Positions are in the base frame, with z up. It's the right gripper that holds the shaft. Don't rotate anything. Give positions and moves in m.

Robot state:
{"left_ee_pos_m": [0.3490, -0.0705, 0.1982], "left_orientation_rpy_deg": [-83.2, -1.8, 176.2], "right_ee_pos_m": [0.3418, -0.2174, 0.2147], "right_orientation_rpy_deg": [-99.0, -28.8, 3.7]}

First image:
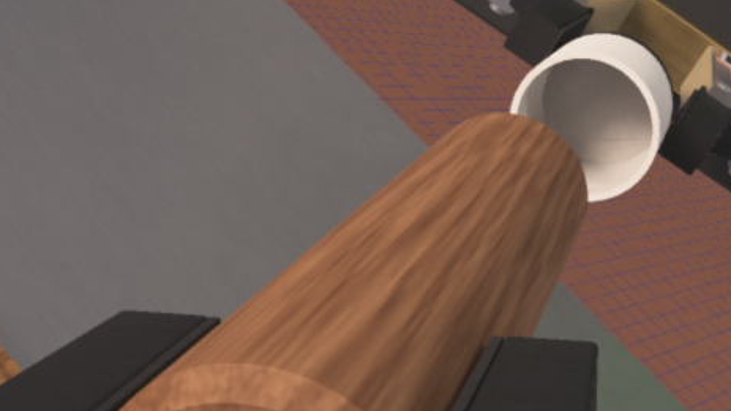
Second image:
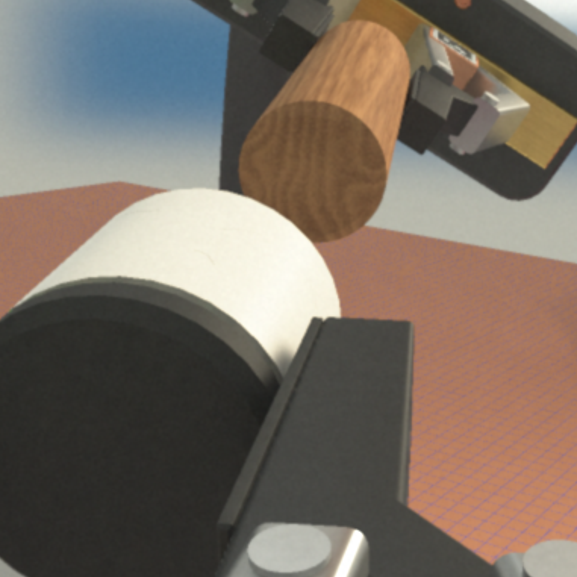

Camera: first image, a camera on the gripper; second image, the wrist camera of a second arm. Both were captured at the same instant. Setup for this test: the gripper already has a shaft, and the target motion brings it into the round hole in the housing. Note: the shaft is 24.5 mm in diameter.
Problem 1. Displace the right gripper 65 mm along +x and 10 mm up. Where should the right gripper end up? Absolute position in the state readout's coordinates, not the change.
[0.4068, -0.2174, 0.2247]
